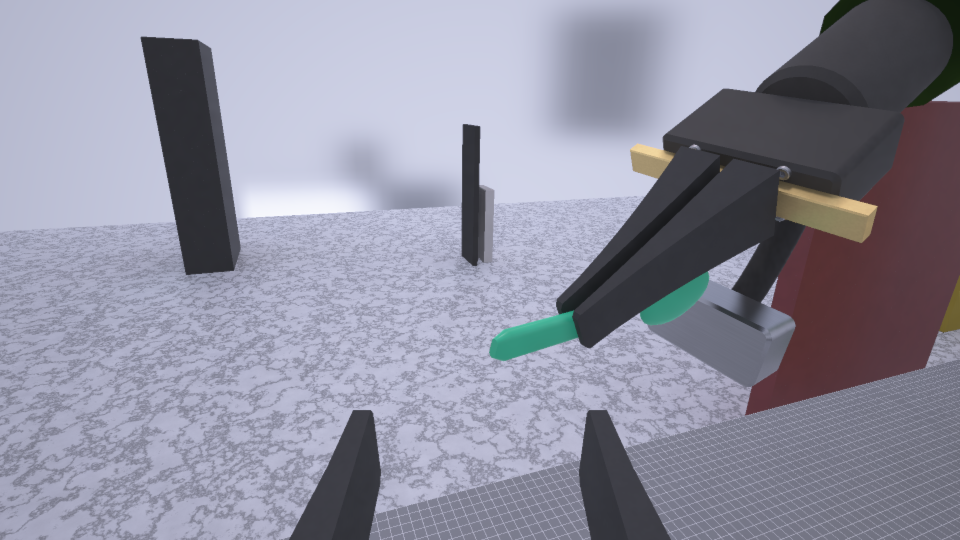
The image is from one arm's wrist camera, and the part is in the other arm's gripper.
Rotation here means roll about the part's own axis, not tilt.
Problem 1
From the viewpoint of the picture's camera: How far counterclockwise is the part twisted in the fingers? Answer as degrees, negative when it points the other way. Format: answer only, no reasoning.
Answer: -7
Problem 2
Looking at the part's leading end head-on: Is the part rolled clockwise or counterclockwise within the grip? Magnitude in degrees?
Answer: Clockwise, 7°
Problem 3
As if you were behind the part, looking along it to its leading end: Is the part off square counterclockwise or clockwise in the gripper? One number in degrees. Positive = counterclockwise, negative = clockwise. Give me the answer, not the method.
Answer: 7
